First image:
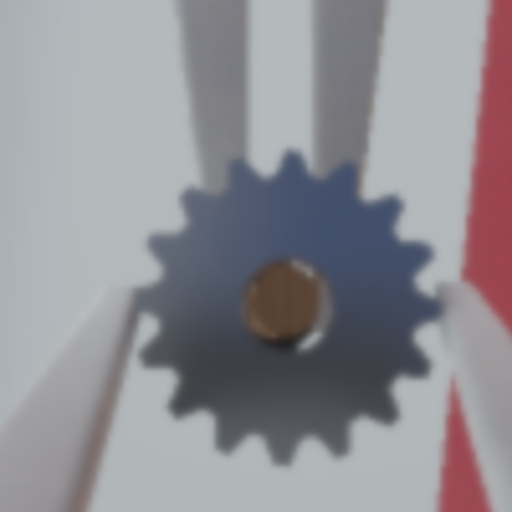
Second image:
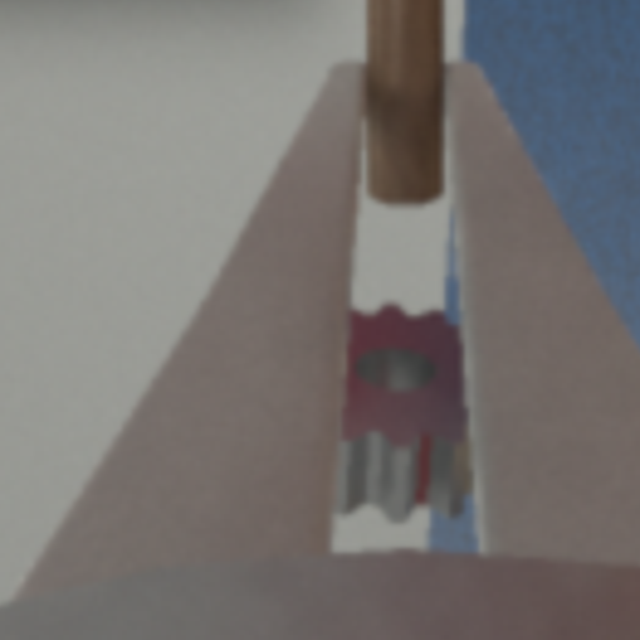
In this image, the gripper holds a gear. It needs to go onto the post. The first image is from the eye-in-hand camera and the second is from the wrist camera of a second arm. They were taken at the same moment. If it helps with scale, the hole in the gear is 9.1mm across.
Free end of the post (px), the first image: [286, 300]
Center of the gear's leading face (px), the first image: [288, 307]
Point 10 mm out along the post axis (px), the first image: [291, 297]
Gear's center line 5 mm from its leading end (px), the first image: [288, 305]
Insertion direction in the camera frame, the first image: [-0.07, 0.21, 0.97]
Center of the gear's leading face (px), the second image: [395, 368]
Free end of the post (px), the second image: [405, 191]
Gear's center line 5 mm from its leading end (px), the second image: [393, 411]
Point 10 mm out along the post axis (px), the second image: [405, 279]
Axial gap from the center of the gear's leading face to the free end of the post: 21.1 mm
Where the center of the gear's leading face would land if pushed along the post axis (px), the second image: [395, 186]
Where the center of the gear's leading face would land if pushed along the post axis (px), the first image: [277, 311]

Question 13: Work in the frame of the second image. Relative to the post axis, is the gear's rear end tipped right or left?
Left

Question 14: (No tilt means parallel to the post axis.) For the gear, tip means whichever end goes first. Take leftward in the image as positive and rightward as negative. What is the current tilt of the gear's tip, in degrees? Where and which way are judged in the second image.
-3°

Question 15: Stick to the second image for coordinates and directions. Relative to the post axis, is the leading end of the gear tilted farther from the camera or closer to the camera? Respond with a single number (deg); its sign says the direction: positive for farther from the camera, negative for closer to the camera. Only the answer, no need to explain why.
1

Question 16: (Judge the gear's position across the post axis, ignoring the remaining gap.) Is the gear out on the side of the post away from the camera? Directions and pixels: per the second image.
Yes

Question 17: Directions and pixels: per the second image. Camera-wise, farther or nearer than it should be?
Farther

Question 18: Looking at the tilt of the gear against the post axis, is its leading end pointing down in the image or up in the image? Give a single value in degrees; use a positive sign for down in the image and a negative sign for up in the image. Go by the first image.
1

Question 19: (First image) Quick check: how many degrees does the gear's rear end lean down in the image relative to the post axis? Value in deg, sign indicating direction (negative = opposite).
-1

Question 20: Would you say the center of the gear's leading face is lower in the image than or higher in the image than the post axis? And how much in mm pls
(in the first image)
1.4 mm lower

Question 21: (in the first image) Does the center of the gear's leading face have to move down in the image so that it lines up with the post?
No

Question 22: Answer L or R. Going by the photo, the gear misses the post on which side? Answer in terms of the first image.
L
